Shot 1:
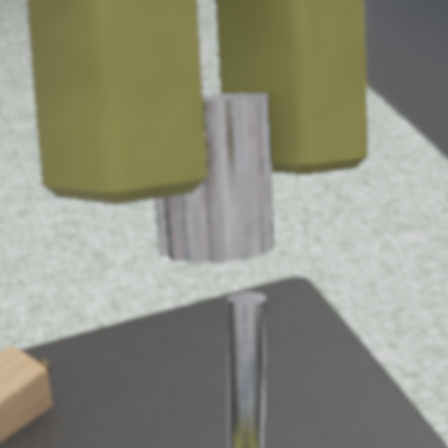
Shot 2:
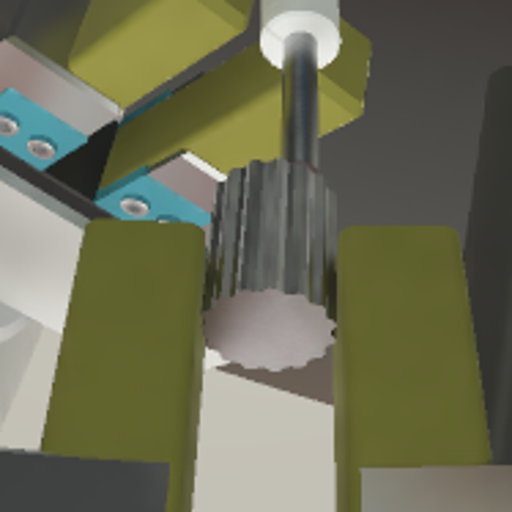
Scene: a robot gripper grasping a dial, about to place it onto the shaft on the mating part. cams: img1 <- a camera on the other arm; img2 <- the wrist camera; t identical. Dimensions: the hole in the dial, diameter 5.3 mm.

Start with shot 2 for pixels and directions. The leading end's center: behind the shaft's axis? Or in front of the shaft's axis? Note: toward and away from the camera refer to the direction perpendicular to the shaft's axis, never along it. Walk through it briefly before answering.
Shot 2: leading end at (274, 202), shaft at (299, 175)
Shot 1: leading end at (216, 248), shaft at (246, 297)
Let g be the gap along the axis, d the offset away from shot 2's camera, and s the offset to the right in shot 2
s ≈ -3.0 mm
In shot 2 it looks 3.3 mm out along the axis: 0.73 g + 0.68 d + 0.01 s = 3.3
In shot 1 it looks 6.3 mm out along the axis: 0.95 g - 0.23 d + 0.22 s = 6.3
Solving: g = 6.8 mm, d = -2.4 mm
So: In front
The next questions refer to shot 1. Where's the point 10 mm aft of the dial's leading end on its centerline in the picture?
(212, 170)
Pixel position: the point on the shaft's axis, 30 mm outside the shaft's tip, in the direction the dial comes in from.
(245, 64)
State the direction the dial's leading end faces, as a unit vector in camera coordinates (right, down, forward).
[0.06, 0.92, 0.38]
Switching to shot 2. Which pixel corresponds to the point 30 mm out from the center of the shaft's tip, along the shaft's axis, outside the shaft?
(297, 380)
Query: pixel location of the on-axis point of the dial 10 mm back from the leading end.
(271, 266)
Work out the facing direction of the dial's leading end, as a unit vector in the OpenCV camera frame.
[0.08, -0.61, 0.79]
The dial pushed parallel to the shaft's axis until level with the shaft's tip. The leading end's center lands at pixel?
(276, 162)
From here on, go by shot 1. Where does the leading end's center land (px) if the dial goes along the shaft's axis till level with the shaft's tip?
(217, 298)
